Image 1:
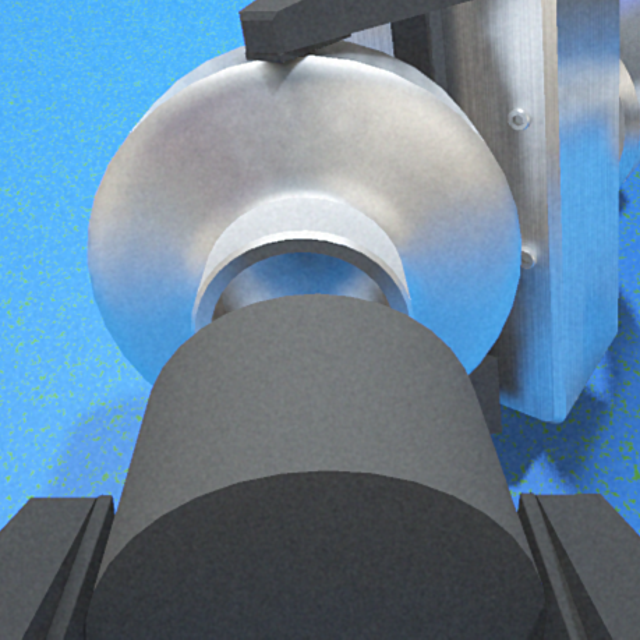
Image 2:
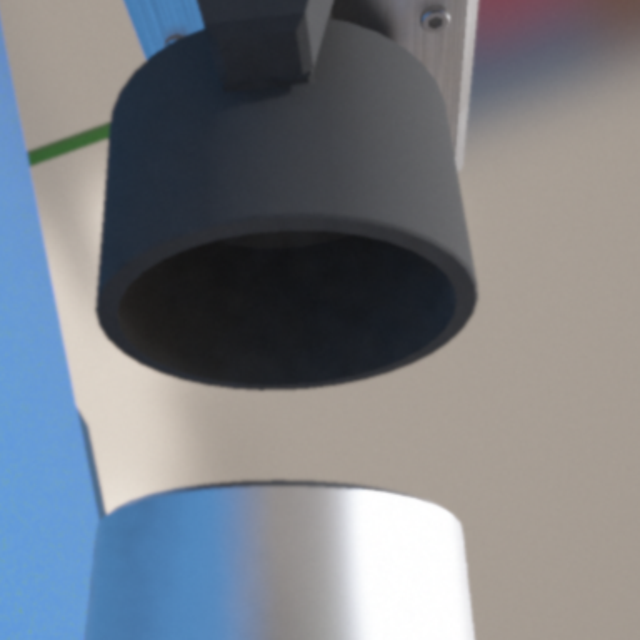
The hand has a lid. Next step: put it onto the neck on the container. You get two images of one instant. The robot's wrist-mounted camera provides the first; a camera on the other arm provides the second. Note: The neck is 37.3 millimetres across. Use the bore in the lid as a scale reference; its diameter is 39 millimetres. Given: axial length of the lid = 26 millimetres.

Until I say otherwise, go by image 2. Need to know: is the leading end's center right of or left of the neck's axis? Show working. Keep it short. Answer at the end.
Leading end at [287, 321], neck at [278, 530]
Gap along the axis ≈ 23.5 mm
Pushed straight on, it lands at [288, 525]
Its miss has a component of 10.0 px right
Scale that way ≈ 9.69 px/mm
Offset = 10.0 / 9.69 = 1.0 mm
Answer: Right

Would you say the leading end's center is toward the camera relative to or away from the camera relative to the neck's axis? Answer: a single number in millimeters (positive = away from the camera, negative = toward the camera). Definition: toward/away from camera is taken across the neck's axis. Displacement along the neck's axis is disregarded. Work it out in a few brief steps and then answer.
Image 2: leading end at [287, 321], neck at [278, 530]
Image 1: leading end at [312, 433], neck at [302, 334]
Let g be the gap along the axis, d the offset away from image 2's camera, and s the offset to the right in image 2
s ≈ 1.0 mm
In image 2 it looks 23.3 mm out along the axis: 0.97 g - 0.23 d = 23.3
In image 1 it looks 1.7 mm across the axis (right is positive): -0.99 d - 0.17 s = 1.7
Solving: g = 23.6 mm, d = -1.9 mm
Answer: -1.9

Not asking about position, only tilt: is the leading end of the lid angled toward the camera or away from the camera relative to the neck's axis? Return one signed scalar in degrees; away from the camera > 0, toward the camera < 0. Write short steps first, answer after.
Leading end at [287, 321]
20 mm back along its center line: [280, 181]
If it were straight, that would be at [286, 184]
The difference has a component of 2.2 px toward the camera
At about 4.8 px/mm, that's 2.2 / 4.8 = 0.5 mm
Its tail end leans asin(0.5 / 20) = 1° that way, so its leading end points away from the camera
Answer: 1

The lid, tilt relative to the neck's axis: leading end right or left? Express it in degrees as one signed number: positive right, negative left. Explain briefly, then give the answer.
Leading end at [287, 321]
20 mm back along its center line: [280, 181]
If it were straight, that would be at [286, 184]
The difference has a component of 6.0 px left
At about 7.77 px/mm, that's 6.0 / 7.77 = 0.8 mm
Its tail end leans asin(0.8 / 20) = 2° that way, so its leading end points right
Answer: 2

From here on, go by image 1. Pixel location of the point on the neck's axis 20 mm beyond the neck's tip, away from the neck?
[300, 422]

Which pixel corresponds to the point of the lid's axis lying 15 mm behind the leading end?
[315, 537]

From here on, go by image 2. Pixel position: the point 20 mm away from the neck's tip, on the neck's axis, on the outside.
[278, 356]

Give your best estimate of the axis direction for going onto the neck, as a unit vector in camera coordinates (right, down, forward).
[0.00, 0.87, -0.49]

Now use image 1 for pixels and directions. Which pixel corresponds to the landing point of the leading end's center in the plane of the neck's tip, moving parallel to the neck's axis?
[313, 327]

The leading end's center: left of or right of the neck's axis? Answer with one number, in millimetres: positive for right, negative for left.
1.7

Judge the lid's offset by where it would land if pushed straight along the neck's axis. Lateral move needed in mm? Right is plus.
-1.7 mm
